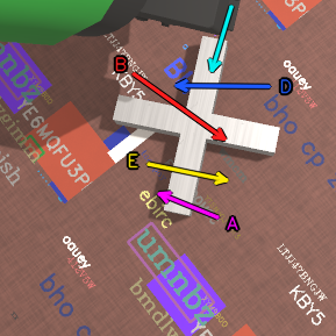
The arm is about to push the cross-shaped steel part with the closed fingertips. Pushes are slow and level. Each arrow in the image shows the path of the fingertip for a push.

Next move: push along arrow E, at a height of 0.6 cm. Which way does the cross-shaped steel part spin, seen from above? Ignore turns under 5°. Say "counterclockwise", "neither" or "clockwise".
counterclockwise

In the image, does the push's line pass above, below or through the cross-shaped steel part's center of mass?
Below it

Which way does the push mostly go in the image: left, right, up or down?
right

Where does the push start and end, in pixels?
From (148, 164) to (226, 180)
